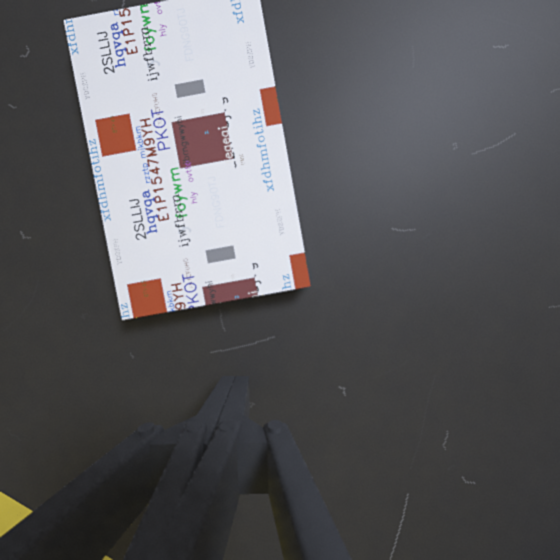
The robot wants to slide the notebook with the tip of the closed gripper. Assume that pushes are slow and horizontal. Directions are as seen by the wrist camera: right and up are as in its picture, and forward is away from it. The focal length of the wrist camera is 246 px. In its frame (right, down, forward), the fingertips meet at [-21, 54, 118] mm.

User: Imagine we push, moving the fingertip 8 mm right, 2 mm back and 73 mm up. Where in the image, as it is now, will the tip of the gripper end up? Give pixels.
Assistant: [251, 239]

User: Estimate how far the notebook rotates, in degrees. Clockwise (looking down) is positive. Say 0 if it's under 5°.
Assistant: -10
